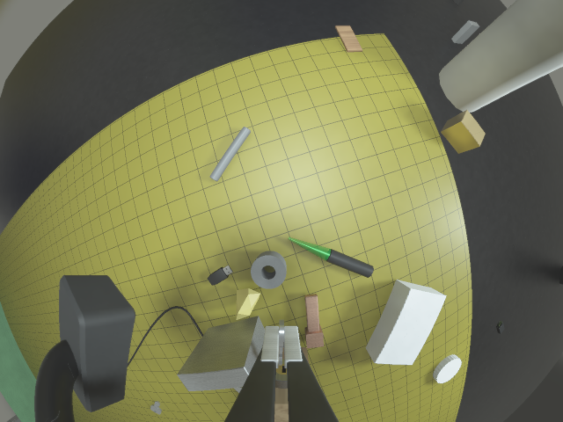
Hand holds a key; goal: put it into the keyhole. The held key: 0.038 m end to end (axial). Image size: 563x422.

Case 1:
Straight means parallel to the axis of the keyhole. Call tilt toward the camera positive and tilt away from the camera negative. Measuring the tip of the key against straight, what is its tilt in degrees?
+5°
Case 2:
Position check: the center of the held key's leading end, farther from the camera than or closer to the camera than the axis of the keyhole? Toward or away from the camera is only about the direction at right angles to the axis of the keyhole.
Closer
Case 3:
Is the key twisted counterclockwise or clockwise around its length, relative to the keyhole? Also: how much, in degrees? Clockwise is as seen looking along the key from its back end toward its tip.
Unclear from this view: somewhere between 15 degrees clockwise and 22 degrees counterclockwise. A closer look or another angle would help.
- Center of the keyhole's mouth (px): (284,369)
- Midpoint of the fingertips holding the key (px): (281,329)
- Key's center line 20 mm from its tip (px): (281,343)
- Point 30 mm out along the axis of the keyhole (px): (284,340)
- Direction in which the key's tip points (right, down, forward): [-0.03, 1.00, -0.09]
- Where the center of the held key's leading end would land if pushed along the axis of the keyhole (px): (280,374)
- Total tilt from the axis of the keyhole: 5 degrees
